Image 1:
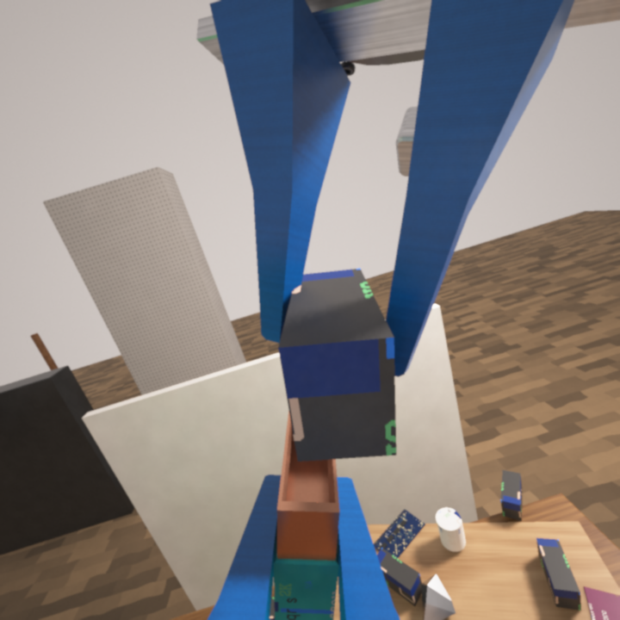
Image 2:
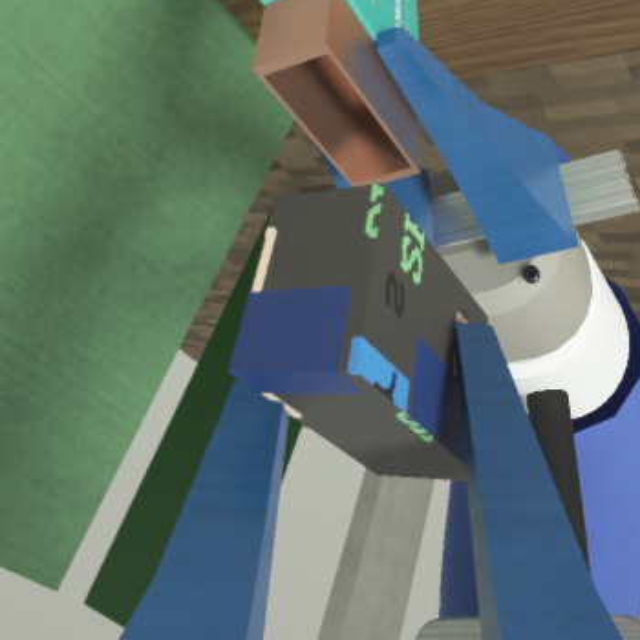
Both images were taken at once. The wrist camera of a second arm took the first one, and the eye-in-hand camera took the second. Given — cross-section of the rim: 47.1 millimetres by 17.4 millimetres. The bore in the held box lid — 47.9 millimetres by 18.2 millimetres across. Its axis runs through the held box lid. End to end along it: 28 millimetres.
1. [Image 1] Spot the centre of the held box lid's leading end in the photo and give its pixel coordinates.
(339, 388)

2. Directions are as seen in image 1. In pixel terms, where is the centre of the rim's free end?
(309, 446)

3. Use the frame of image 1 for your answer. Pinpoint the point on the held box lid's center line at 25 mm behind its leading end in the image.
(331, 308)

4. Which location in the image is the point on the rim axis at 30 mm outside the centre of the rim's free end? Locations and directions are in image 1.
(312, 371)

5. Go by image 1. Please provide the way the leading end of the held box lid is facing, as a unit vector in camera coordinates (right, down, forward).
[0.12, 0.93, 0.36]

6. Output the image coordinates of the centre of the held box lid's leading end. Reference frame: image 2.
(390, 260)

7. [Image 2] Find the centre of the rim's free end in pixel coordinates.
(342, 124)

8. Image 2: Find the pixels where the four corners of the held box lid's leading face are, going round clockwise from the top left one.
(276, 195), (384, 181), (488, 315), (395, 318)

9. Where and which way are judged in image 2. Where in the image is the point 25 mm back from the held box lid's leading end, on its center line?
(371, 409)

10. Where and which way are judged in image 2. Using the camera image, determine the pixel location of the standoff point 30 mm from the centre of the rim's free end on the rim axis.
(334, 251)

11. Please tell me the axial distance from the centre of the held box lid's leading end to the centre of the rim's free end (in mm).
29.6 mm

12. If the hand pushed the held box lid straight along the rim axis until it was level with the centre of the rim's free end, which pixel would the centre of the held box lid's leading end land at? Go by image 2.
(389, 135)

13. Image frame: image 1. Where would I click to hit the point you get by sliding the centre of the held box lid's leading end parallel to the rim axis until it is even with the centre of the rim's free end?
(333, 465)

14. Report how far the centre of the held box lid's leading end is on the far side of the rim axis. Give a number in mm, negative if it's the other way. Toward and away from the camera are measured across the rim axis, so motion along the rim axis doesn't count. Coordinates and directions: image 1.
-7.3

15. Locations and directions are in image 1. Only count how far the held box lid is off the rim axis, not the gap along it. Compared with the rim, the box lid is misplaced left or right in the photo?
Right

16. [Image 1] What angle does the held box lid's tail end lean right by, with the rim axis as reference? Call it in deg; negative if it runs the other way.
-8

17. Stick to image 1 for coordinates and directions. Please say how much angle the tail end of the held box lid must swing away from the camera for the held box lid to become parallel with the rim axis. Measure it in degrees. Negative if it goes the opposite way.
1

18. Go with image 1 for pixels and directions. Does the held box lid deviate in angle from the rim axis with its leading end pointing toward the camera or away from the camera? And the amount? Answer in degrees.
away, 1°

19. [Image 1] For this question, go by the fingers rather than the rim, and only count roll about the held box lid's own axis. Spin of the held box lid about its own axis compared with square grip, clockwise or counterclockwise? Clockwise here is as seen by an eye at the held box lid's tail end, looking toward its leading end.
counterclockwise

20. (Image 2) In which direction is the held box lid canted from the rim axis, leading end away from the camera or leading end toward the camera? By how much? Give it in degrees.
toward, 4°

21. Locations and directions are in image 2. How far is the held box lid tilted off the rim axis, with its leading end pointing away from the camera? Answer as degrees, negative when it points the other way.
-4
